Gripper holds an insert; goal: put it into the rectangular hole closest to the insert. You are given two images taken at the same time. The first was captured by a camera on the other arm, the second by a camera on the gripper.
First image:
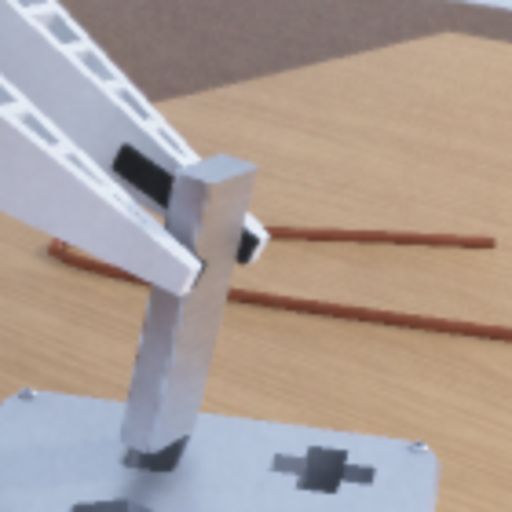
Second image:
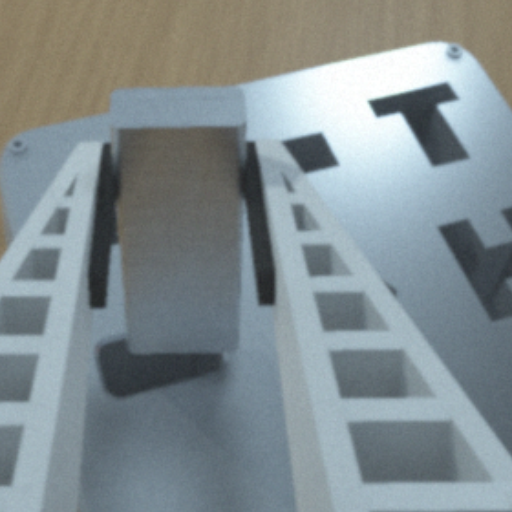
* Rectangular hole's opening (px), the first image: x=156, y=445
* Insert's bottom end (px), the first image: x=157, y=433
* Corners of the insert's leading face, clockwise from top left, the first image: x=115, y=440, x=163, y=412, x=197, y=427, x=150, y=455
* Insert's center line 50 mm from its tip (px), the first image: x=209, y=205
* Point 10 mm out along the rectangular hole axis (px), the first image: x=159, y=403
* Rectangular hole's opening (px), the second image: x=161, y=355
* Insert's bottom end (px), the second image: x=182, y=332
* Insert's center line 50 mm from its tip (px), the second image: x=178, y=140
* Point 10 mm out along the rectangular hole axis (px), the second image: x=163, y=329
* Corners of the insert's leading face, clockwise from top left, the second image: x=127, y=313, x=236, y=311, x=239, y=352, x=126, y=353
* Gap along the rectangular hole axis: 5.0 mm
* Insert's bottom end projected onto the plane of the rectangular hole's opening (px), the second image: x=181, y=344
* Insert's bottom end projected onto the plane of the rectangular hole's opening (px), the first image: x=155, y=454
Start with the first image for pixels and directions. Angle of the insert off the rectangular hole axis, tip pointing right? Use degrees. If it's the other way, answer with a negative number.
-8
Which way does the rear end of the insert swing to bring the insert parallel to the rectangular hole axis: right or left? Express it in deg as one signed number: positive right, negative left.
-8
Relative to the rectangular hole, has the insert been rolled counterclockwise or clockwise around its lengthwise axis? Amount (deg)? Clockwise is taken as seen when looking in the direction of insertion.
Clockwise, 17°
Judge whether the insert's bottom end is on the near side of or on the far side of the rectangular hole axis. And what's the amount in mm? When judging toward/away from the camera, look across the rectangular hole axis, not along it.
Near side, 4.4 mm
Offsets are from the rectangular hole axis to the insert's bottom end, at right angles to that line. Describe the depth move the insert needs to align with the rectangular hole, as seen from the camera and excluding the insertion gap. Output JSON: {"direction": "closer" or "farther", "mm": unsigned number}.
{"direction": "farther", "mm": 4.4}
